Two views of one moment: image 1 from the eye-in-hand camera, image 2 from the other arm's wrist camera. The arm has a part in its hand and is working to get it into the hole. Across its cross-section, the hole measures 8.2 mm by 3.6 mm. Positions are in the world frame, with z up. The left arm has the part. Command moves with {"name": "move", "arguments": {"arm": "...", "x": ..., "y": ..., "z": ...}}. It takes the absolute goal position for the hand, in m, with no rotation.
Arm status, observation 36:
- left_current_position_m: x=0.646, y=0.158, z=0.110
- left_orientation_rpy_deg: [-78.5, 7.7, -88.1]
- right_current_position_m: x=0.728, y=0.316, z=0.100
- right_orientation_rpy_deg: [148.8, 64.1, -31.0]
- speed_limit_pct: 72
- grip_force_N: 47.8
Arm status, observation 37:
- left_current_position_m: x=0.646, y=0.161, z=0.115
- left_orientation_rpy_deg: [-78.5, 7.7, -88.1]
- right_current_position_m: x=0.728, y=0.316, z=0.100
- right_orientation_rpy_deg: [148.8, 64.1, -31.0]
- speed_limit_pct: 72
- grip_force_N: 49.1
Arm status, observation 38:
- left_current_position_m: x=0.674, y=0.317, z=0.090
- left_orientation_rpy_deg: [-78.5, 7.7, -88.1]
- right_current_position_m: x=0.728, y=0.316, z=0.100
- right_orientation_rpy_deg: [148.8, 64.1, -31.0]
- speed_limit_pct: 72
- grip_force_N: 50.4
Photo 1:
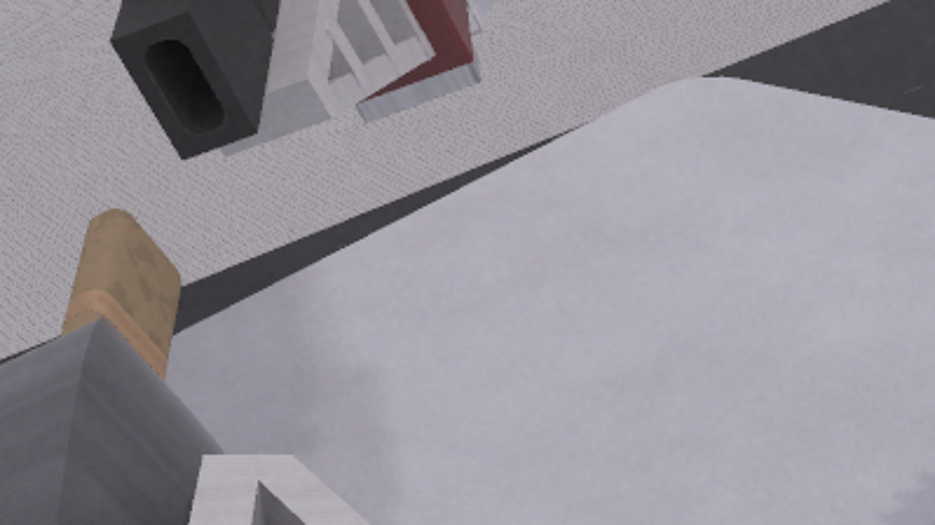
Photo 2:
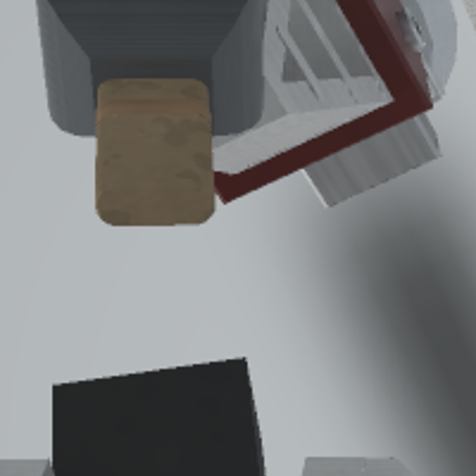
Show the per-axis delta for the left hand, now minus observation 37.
x=0.028, y=0.156, z=-0.025
